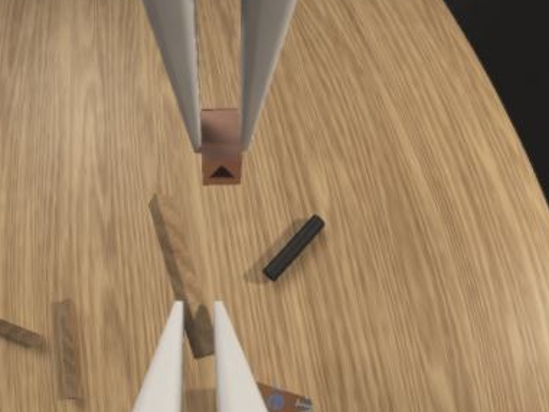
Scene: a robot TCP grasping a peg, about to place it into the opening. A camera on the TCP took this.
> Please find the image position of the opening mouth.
(221, 173)
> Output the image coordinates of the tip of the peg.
(158, 196)
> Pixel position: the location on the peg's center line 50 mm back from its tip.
(195, 319)
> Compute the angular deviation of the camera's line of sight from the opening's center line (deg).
57.1°
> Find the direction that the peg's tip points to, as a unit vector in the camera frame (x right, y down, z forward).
[-0.30, -0.89, 0.34]
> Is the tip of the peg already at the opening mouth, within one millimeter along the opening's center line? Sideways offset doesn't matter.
No
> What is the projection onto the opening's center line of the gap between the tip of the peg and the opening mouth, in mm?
13.1 mm
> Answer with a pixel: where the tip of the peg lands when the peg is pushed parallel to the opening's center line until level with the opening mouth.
(159, 168)
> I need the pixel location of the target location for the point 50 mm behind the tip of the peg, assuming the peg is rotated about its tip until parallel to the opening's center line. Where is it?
(154, 321)
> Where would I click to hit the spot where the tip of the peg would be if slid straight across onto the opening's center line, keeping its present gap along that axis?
(222, 201)
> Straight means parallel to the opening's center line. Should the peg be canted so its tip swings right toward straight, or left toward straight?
Right
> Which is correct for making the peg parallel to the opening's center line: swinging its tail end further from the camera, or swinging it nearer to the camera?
Nearer
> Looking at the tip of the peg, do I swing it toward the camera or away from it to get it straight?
Away
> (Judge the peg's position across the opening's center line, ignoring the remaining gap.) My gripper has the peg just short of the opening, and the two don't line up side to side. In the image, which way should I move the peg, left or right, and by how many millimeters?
Right, 25.4 mm
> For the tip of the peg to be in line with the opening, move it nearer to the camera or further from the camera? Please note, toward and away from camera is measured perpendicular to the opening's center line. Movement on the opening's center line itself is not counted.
Further
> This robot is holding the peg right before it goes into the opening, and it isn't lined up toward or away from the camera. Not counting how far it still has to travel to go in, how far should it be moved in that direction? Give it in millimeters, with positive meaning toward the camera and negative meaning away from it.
-3.9 mm
